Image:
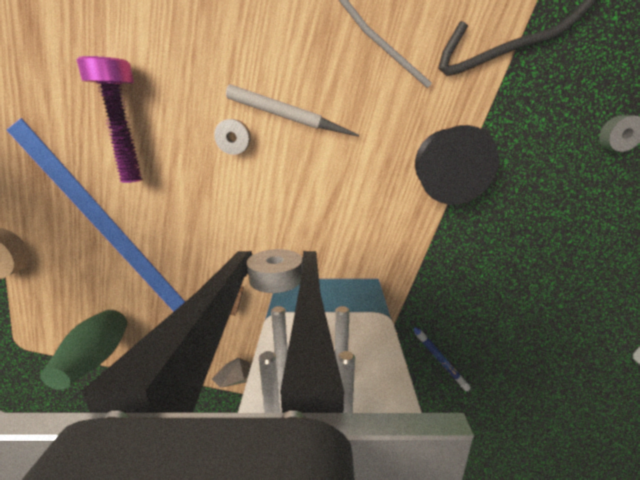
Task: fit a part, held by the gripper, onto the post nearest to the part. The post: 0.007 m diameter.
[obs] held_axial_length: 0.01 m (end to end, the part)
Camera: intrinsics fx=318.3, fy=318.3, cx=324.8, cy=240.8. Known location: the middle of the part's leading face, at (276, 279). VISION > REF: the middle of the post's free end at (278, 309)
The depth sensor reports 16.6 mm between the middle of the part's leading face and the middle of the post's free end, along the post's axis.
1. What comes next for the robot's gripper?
It's lined up and straight, so guide it straight on.
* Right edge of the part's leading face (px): (302, 277)
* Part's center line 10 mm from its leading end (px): (274, 260)
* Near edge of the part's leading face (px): (277, 293)
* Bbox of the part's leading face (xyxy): [249, 267, 302, 293]
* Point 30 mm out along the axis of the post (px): (274, 253)
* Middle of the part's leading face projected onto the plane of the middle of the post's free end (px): (278, 309)
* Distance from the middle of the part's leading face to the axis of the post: 0.3 mm
